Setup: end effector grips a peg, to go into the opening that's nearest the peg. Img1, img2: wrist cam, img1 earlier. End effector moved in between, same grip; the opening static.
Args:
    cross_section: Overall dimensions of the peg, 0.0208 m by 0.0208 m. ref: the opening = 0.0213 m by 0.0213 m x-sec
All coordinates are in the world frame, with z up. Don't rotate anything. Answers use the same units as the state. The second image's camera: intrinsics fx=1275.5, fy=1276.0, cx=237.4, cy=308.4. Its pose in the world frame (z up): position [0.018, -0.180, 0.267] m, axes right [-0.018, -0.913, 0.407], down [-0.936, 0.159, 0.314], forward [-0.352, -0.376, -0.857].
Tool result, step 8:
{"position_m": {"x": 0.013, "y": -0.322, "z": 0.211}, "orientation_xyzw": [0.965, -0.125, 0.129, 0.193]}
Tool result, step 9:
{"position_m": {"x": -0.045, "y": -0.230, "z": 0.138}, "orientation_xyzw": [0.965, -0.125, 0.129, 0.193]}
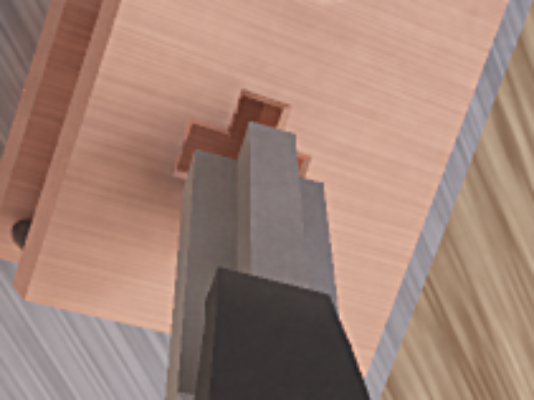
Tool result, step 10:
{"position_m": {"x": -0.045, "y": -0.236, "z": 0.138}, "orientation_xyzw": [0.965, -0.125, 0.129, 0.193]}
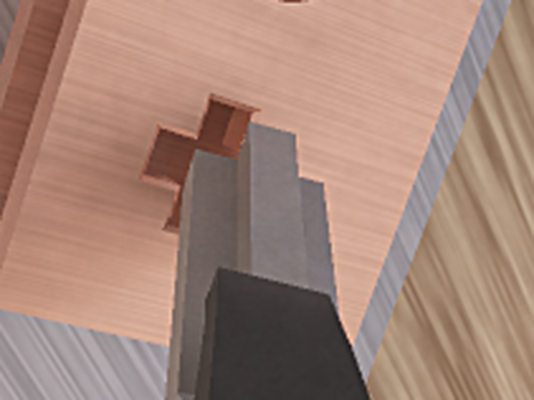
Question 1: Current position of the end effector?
{"x": -0.045, "y": -0.236, "z": 0.138}
